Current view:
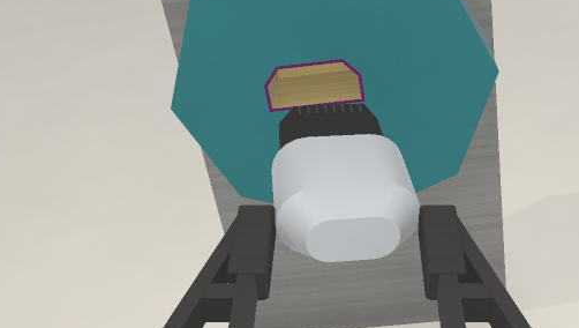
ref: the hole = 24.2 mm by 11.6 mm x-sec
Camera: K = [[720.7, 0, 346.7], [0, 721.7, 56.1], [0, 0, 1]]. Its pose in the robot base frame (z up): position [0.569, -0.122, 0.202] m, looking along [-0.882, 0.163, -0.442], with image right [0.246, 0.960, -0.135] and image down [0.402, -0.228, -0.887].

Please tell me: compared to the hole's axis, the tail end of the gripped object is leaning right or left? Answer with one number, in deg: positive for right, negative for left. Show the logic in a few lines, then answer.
Tip at (328, 124)
30 mm back along its center line: (344, 200)
If it were straight, that would be at (323, 203)
The difference has a component of 21.4 px right
At about 4.96 px/mm, that's 21.4 / 4.96 = 4.3 mm
Its tail end leans asin(4.3 / 30) = 8° that way, so its tip points left
So: 8
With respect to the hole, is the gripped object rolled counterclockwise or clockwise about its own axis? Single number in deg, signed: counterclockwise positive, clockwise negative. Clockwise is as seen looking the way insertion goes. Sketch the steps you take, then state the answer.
Across its tip, its midline runs from (279, 126) to (377, 122)
Matched to the hole, that would run from (279, 133) to (376, 115)
So it's rolled about 9° clockwise
So: -9
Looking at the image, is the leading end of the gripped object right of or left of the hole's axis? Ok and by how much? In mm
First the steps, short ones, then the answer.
Tip at (328, 124), hole at (313, 85)
Gap along the axis ≈ 20.3 mm
Pushed straight in, it lands at (331, 83)
Its miss has a component of 17.7 px right
Scale that way ≈ 3.79 px/mm
Offset = 17.7 / 3.79 = 4.7 mm
So: 4.7 mm right
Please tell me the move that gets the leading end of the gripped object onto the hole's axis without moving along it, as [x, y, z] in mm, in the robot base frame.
[-1.2, -4.6, 0.1]
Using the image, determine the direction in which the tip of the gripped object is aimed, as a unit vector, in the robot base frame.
[-0.99, 0.12, 0.00]
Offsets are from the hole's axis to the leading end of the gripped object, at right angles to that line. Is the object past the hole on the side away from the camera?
No
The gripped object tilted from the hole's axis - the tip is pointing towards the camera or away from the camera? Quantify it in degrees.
2° away
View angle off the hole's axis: 29°
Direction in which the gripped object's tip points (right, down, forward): [-0.13, -0.43, 0.89]
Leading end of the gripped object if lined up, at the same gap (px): (308, 126)
